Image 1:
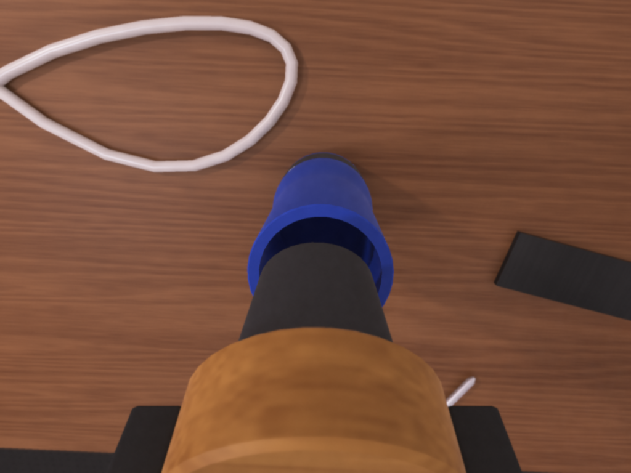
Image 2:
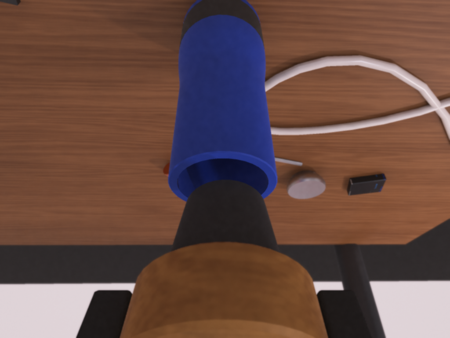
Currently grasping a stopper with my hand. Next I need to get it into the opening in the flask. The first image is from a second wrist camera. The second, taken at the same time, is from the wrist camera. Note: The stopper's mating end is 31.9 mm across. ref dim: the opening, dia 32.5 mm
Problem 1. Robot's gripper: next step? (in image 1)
Swing the stopper's back end 19° to the near side, pivoting on its leading end. Shift the stopper 0.9 mm right and 1.2 mm to the far side. Then slide it straight in.
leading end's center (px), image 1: [316, 287]
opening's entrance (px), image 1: [320, 275]
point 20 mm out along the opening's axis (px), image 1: [318, 314]
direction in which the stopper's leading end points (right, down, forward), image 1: [0.00, -0.61, 0.80]
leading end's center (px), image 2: [225, 210]
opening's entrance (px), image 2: [222, 185]
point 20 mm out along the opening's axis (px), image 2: [223, 239]
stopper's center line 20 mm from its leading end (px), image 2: [225, 261]
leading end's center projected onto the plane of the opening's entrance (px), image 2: [225, 187]
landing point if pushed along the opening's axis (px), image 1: [317, 271]
